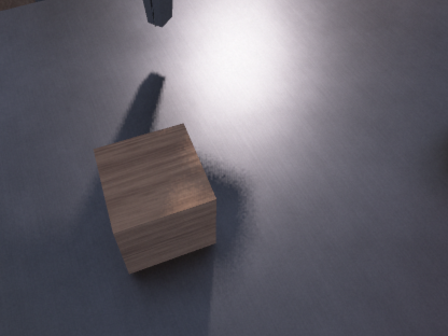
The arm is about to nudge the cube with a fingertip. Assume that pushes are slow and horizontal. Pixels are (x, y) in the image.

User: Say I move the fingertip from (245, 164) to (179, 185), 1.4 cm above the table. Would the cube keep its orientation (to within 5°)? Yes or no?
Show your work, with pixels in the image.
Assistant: In the image, it goes mostly left.
The center of mass is at (156, 197). Projected to the push's height, it's at (158, 207).
The push's line passes above the center of mass.
Pushing left, above the center of mass, turns it counterclockwise.
Answer: No
